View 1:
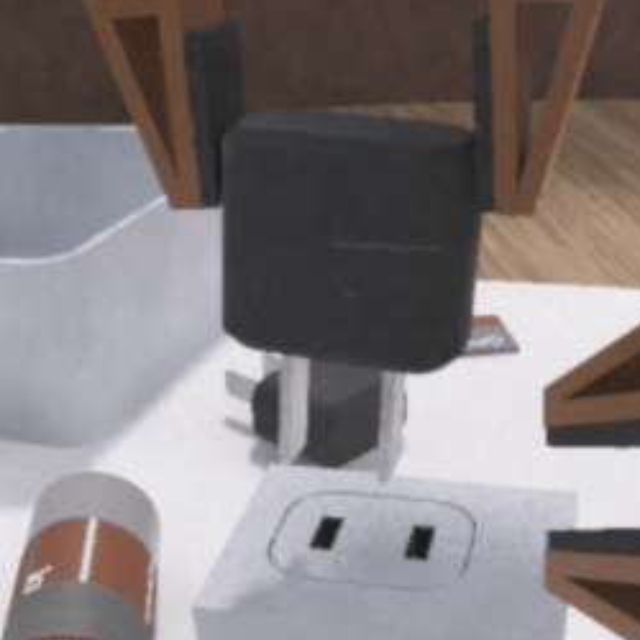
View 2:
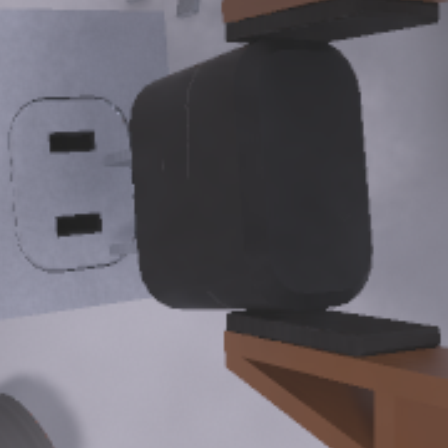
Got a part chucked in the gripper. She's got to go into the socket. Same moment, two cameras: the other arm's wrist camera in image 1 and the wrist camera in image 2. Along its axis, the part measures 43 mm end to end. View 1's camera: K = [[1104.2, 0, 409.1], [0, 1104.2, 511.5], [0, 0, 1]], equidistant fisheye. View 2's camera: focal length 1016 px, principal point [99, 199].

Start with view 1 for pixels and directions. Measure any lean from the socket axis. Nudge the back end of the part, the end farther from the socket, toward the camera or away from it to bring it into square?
Toward the camera
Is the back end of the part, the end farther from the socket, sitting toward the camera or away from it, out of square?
Away from it
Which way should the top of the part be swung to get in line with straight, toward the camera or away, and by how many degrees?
Toward the camera, 2°
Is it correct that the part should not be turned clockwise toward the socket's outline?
Yes
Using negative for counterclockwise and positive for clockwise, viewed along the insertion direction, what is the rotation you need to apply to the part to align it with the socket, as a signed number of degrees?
-3°
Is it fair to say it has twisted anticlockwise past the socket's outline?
No
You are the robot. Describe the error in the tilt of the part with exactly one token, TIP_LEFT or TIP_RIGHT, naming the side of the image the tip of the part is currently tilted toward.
TIP_LEFT
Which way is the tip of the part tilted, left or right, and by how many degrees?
Left, 4 degrees
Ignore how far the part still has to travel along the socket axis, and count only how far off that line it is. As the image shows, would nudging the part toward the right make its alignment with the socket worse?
No
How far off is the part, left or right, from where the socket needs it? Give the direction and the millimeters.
4.0 mm left
